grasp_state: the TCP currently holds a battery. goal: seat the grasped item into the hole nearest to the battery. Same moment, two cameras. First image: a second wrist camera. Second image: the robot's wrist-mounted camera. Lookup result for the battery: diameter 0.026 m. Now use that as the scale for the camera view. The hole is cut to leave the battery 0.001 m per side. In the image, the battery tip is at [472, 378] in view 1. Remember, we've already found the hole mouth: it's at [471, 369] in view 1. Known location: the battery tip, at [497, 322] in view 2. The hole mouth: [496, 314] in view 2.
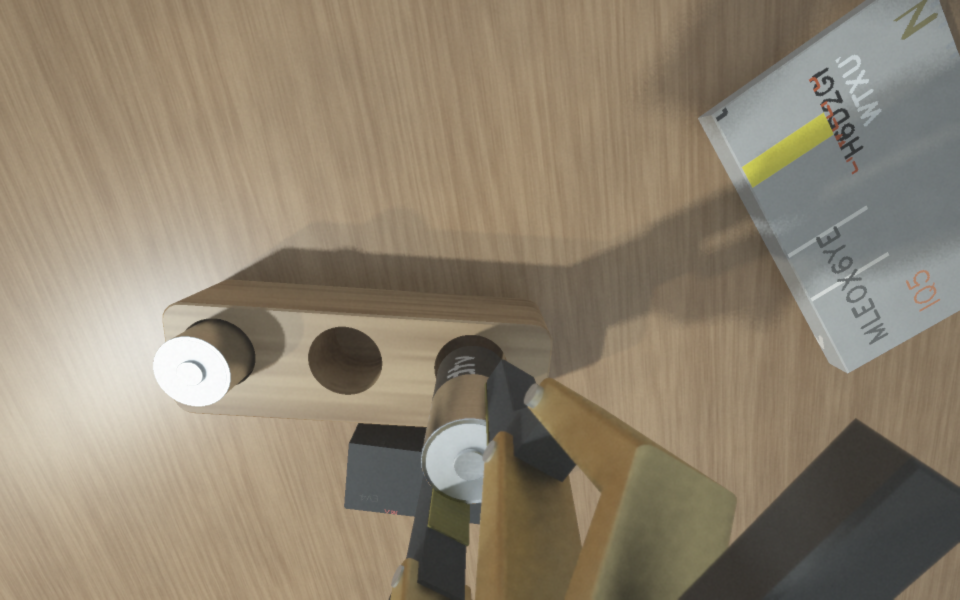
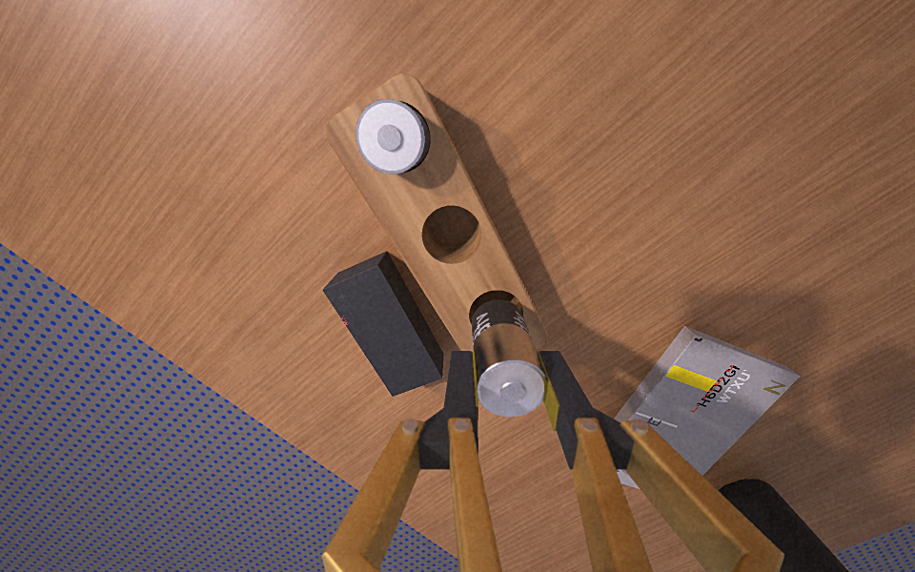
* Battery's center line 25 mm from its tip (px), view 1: [471, 413]
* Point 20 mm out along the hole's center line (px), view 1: [470, 394]
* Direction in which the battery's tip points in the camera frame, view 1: [0.00, -0.29, 0.96]
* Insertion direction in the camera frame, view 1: [0.00, -0.29, 0.96]
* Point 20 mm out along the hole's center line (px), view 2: [500, 335]
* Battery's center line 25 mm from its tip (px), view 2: [503, 351]
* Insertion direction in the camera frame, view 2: [0.00, -0.39, 0.92]
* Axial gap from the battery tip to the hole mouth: 6.9 mm
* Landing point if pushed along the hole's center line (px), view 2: [495, 316]
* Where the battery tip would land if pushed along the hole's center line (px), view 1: [472, 370]

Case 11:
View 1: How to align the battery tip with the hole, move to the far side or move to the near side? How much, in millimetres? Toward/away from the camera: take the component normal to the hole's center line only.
0.4 mm to the near side

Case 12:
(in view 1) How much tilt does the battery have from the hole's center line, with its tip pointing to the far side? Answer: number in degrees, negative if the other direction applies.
0

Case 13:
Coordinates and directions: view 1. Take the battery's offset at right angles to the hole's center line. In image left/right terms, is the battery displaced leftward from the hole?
No
